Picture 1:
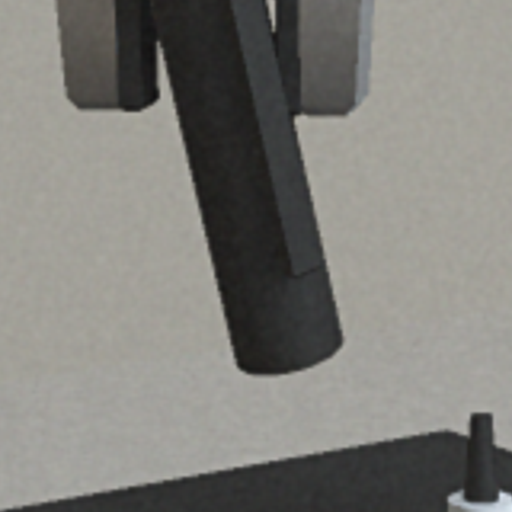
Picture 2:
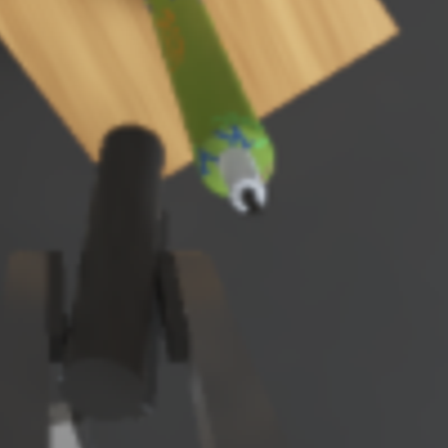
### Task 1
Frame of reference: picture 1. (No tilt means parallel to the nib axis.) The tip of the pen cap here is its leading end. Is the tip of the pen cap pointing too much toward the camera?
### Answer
No

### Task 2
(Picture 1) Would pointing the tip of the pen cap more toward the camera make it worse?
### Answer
No

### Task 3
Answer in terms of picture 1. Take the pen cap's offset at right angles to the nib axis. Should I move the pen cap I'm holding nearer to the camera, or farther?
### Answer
I should move it nearer.

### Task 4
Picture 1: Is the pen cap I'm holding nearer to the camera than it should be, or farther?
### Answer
It's farther than it should be.

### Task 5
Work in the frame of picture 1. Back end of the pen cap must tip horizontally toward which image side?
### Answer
Right

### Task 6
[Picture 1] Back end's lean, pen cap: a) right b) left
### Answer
b

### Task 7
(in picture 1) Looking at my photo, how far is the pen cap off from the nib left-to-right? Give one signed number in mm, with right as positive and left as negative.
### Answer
-18 mm

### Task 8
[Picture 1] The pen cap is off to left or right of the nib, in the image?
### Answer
Left

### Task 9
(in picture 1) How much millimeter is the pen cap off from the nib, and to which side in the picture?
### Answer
18 mm to the left
